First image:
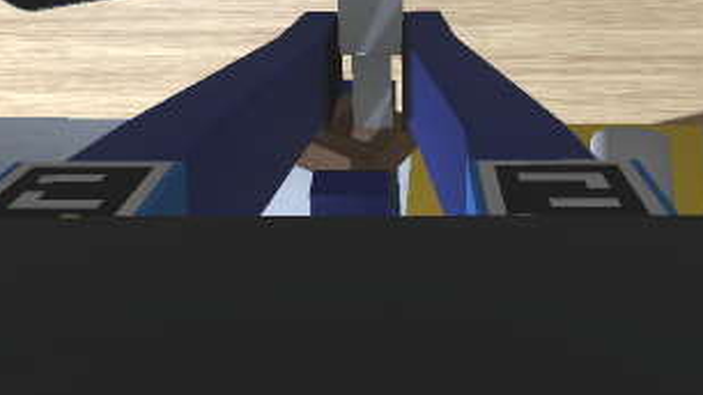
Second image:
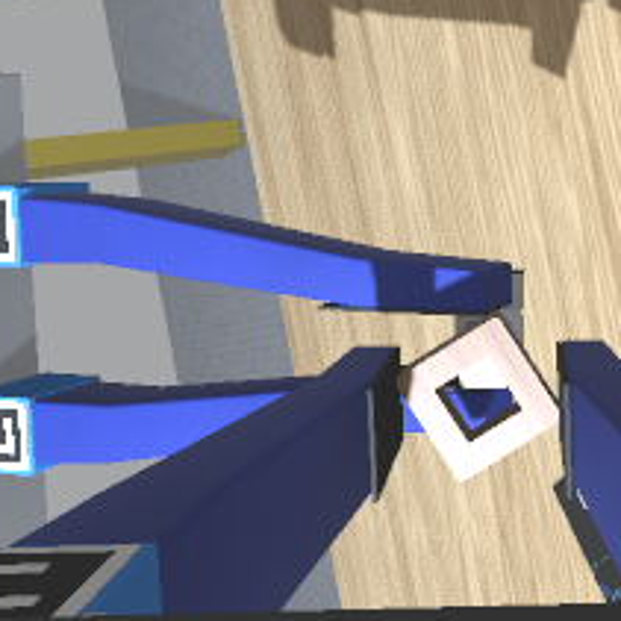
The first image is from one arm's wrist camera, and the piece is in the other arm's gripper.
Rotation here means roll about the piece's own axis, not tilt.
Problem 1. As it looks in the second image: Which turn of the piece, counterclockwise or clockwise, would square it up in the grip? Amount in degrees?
31 degrees clockwise
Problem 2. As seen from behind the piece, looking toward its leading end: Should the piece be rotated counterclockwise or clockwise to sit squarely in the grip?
clockwise
